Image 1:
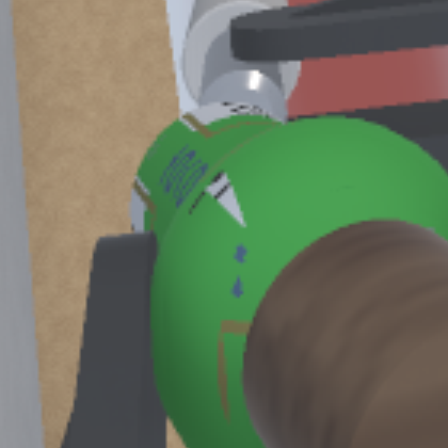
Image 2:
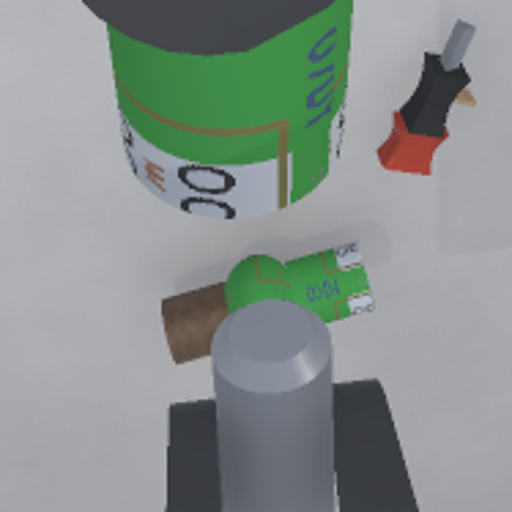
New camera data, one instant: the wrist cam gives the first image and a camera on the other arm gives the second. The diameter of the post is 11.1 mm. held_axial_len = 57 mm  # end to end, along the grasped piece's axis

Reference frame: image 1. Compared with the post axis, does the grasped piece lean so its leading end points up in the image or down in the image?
Down

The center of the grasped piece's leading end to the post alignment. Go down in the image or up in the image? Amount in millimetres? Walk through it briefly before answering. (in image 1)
Leading end at (220, 195), post at (242, 119)
Gap along the axis ≈ 20.1 mm
Pushed straight on, it lands at (223, 140)
Its miss has a component of 20.0 px down in the image
Scale that way ≈ 8.52 px/mm
Offset = 20.0 / 8.52 = 2.3 mm
Answer: Up, 2.3 mm

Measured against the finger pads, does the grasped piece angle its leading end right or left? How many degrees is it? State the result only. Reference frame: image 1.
Left, 16°

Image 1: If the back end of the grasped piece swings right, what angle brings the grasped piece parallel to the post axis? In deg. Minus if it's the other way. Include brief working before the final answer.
Leading end at (220, 195)
30 mm back along its center line: (323, 302)
If it were straight, that would be at (214, 328)
The difference has a component of 109.9 px right
At about 13.04 px/mm, that's 109.9 / 13.04 = 8.4 mm
Its back end leans asin(8.4 / 30) = 16° that way, so its leading end points left
Answer: -16

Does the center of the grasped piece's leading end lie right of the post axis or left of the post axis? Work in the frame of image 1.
Left
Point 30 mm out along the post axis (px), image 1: (243, 204)
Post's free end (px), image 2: (270, 329)
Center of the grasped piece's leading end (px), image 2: (234, 128)
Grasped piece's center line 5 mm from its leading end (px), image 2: (232, 87)
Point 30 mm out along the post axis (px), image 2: (256, 36)
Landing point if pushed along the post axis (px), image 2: (245, 312)

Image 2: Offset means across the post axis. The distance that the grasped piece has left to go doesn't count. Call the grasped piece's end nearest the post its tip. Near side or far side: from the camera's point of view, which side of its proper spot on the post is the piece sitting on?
Far side

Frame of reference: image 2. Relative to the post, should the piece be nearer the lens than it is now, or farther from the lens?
Nearer
